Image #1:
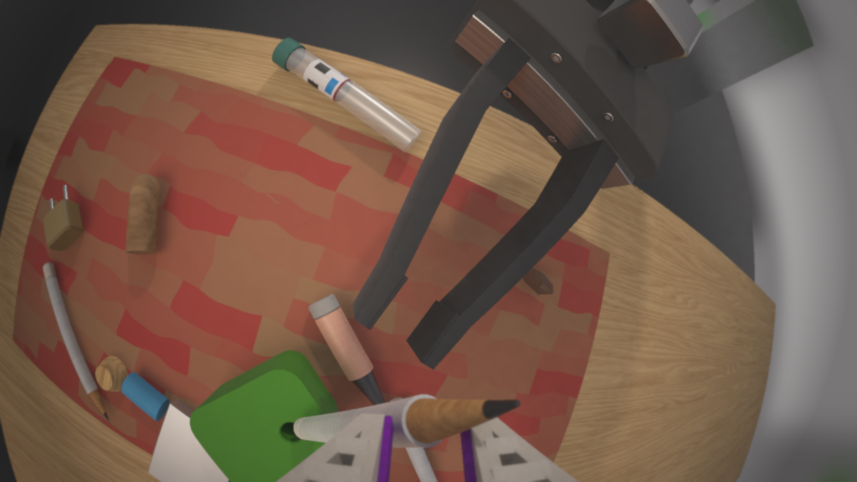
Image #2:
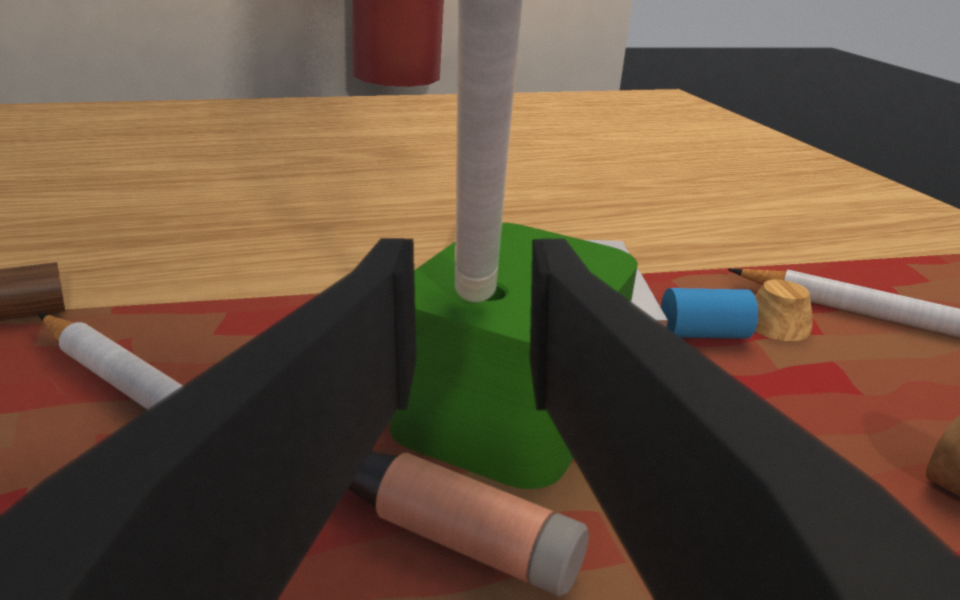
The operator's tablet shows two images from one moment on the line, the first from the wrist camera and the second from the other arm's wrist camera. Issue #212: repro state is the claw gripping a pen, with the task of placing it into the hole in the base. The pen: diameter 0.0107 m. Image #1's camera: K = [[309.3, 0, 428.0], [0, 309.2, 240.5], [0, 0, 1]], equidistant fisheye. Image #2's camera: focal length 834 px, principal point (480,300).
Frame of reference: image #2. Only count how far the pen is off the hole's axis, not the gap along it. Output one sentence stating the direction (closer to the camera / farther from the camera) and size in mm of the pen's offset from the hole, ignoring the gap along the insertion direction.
The pen is 8.3 mm closer to the camera.
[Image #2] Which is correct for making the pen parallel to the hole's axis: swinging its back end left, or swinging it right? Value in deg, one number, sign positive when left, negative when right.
-1
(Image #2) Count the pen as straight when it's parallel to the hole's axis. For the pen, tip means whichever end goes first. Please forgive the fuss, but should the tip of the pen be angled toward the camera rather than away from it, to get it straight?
Yes
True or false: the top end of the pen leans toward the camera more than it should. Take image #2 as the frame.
True
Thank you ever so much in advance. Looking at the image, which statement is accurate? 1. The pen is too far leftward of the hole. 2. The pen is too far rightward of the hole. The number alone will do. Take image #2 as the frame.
1
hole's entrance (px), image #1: (291,432)
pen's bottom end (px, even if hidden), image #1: (304,428)
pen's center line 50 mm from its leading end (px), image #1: (340,428)
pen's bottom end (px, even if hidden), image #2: (475,286)
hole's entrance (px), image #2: (485,290)
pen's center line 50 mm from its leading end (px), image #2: (482,158)
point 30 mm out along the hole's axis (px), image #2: (494,184)
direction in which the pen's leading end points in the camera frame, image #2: [-0.03, 0.52, 0.86]
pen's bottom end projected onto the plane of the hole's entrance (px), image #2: (474,303)
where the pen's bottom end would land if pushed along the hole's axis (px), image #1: (305,424)
